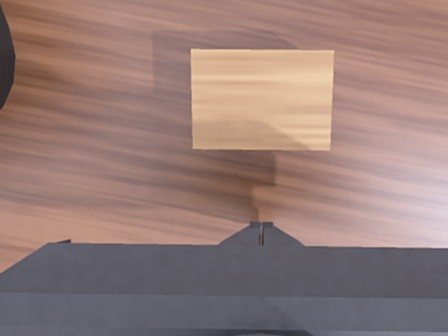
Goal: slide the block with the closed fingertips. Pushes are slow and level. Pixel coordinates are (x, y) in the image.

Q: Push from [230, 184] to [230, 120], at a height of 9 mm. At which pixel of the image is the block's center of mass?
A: [261, 101]

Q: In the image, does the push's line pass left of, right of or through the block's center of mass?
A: Left of it

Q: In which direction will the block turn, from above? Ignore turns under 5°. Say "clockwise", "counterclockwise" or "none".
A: clockwise
